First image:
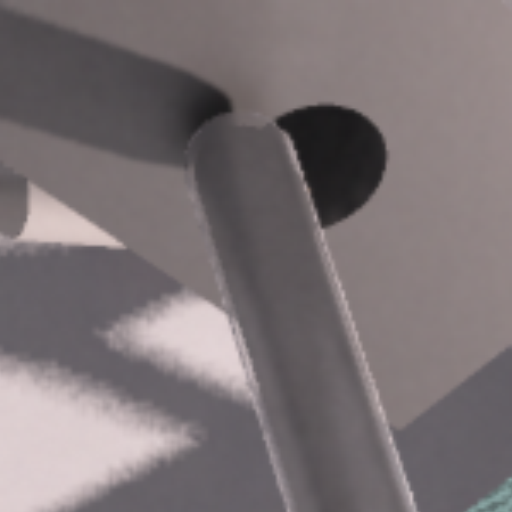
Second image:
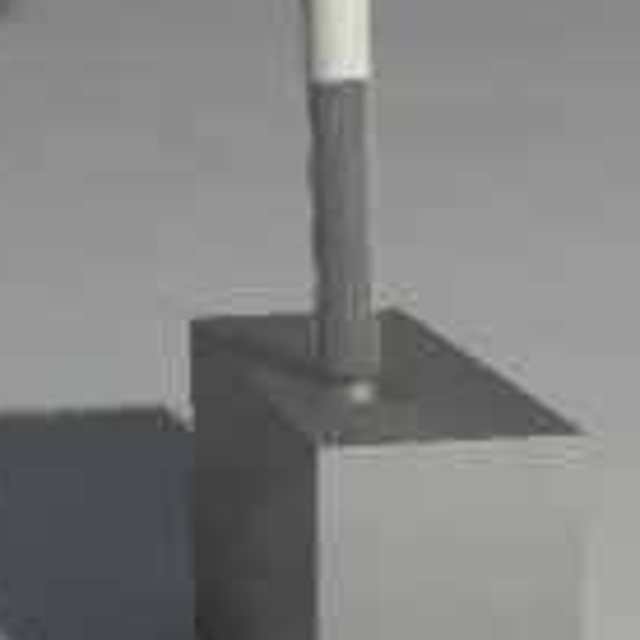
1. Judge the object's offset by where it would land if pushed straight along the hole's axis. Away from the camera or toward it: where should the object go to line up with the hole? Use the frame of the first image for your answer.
Away from it
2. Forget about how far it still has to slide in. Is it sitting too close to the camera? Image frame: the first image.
Yes
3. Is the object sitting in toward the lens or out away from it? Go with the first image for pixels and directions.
in
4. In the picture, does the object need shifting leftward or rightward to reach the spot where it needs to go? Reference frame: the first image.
It needs shifting rightward.
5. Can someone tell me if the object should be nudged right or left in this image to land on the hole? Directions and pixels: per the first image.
It should be nudged right.
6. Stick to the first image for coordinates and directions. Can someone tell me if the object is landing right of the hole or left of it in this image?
It's landing left of it.
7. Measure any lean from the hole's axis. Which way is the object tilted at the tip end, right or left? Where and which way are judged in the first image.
Right
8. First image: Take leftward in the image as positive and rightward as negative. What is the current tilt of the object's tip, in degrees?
-2°
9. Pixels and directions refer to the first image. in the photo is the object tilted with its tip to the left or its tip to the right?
right
